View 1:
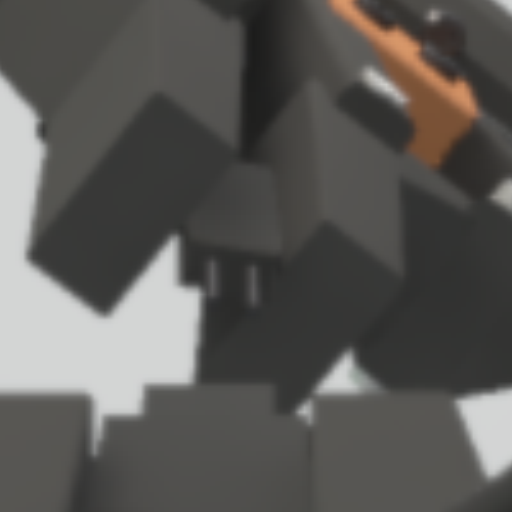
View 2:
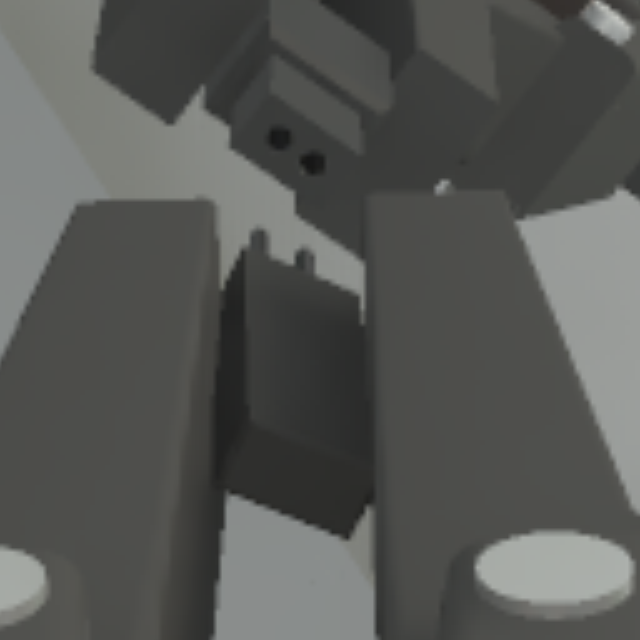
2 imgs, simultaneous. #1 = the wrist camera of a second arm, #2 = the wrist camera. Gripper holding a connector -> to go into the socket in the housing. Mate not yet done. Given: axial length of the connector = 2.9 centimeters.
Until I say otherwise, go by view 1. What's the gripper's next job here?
Turn the connector 11 degrees clockwise, as seen from its back end. Shift the connector 0.9 mm to the left and 0.6 mm away from the viewer. Then push it straight in.
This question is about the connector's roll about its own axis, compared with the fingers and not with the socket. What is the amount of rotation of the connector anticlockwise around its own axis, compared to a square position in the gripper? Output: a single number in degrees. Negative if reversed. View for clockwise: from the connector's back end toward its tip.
-27
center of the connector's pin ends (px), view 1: [232, 308]
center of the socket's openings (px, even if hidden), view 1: [209, 422]
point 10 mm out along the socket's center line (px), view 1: [213, 365]
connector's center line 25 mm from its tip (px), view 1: [225, 198]
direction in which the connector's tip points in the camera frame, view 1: [0.03, 0.26, -0.96]
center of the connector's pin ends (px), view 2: [281, 246]
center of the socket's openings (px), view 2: [295, 151]
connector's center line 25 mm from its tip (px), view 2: [296, 440]
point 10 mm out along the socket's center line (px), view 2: [293, 204]
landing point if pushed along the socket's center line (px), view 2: [287, 136]
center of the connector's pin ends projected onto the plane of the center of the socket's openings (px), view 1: [227, 413]
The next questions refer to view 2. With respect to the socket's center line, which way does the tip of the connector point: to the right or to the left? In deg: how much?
left, 2 degrees
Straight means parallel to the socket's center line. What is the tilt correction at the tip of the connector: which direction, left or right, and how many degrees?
Right, 2°
